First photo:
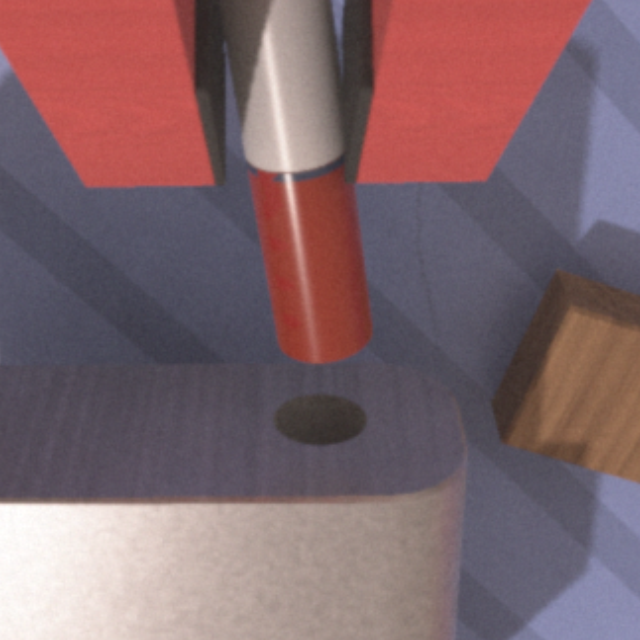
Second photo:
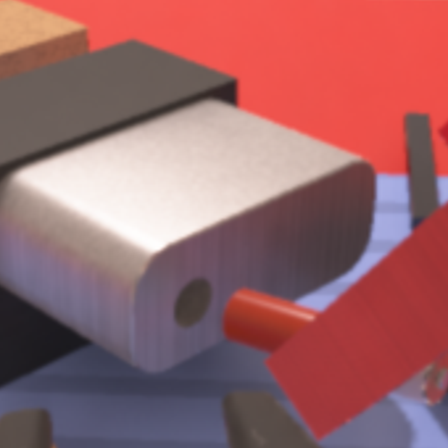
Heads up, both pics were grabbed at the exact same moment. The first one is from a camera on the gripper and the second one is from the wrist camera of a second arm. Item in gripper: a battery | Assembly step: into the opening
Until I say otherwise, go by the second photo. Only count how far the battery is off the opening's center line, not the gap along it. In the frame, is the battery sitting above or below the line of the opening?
Above
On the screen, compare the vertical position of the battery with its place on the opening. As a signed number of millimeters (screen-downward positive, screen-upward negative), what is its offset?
-2.1 mm
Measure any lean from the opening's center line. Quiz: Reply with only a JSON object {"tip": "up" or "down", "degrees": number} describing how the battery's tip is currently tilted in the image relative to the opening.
{"tip": "down", "degrees": 9}
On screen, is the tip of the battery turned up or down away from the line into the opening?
down
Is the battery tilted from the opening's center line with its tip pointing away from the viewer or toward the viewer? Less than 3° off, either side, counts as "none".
none
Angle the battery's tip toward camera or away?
away
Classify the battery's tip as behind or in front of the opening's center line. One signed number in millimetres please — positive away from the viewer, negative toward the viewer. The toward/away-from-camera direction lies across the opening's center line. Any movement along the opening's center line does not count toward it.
-2.4
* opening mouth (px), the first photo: (320, 418)
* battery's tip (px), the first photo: (325, 337)
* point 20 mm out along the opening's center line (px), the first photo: (320, 265)
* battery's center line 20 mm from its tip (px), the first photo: (301, 177)
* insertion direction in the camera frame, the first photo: [0.01, 0.87, 0.48]
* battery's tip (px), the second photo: (237, 314)
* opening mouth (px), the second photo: (193, 303)
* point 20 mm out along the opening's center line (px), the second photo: (265, 342)
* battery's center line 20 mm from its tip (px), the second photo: (324, 341)
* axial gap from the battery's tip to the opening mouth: 12.8 mm
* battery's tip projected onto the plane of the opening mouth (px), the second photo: (191, 290)
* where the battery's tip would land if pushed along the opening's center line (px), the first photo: (325, 433)
